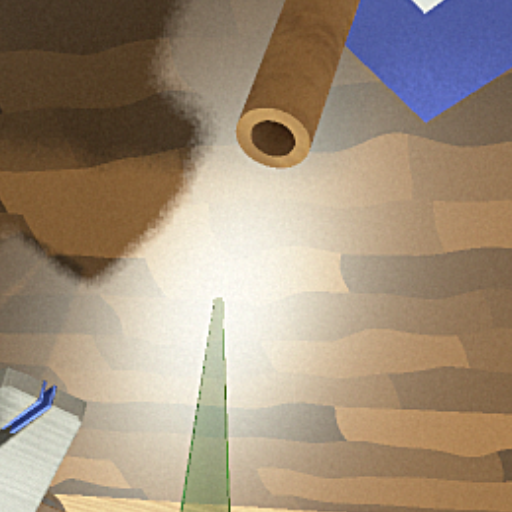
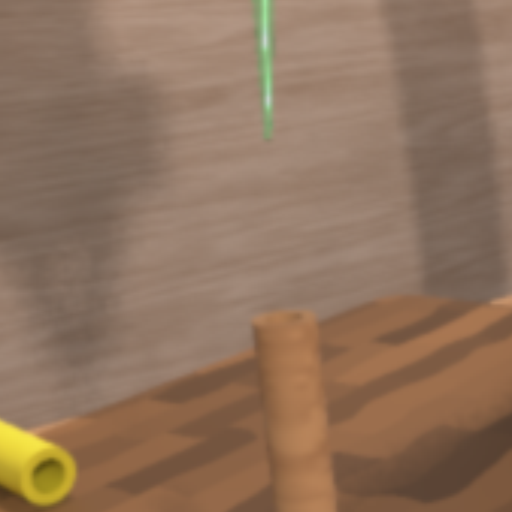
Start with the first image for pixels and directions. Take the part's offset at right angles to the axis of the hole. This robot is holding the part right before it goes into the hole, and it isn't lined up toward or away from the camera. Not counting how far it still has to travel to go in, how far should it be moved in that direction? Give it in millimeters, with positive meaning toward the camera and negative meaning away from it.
+0.6 mm

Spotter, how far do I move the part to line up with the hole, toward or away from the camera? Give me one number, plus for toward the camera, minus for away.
+0.6 mm

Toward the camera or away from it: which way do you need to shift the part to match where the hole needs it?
Toward

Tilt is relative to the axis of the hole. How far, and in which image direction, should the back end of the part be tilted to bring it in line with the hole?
9° to the left

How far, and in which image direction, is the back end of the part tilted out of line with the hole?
9° to the right

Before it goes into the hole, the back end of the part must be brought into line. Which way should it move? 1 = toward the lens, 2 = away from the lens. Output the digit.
2

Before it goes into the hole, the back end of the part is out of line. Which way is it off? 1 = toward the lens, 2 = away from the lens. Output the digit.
1

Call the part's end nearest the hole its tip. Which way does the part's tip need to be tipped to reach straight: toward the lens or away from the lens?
Toward the lens, by 18°.
